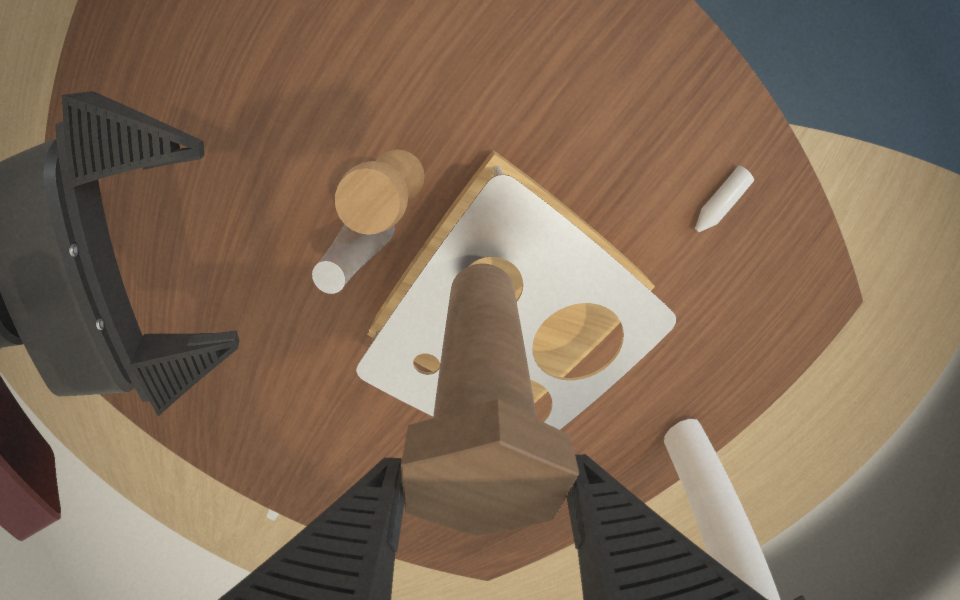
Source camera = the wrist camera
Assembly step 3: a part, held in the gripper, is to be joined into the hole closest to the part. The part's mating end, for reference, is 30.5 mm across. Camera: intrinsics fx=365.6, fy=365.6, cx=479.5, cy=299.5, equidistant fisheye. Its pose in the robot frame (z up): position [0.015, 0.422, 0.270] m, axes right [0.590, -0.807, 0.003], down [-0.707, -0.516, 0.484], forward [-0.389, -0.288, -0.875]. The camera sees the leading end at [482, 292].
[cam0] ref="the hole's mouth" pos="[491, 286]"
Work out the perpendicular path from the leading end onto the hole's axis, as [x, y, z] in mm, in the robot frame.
[-0.3, -6.4, 0.0]

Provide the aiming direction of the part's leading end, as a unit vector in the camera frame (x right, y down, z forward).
[0.00, -0.48, 0.88]

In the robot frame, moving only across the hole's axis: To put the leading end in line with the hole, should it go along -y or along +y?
-y

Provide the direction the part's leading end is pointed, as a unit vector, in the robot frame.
[0.00, 0.00, -1.00]

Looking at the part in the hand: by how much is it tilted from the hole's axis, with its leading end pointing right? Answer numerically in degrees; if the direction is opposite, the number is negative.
0

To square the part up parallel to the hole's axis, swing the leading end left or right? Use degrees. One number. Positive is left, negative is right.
0

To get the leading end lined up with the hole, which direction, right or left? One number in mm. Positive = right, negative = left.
5

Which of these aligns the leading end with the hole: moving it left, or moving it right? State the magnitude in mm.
5 mm right

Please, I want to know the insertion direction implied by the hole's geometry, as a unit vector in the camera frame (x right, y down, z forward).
[0.00, -0.48, 0.88]

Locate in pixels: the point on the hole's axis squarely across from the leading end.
[492, 300]

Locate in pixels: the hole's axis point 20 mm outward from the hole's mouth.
[493, 305]

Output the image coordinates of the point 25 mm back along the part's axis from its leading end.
[483, 320]

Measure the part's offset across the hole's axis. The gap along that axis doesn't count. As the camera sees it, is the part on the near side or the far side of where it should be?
the near side

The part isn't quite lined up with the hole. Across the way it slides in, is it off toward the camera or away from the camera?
toward

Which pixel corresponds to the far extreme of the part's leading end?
[483, 319]

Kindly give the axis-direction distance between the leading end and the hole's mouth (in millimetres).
15

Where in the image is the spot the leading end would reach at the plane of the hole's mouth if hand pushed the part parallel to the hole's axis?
[482, 279]

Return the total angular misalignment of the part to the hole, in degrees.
0
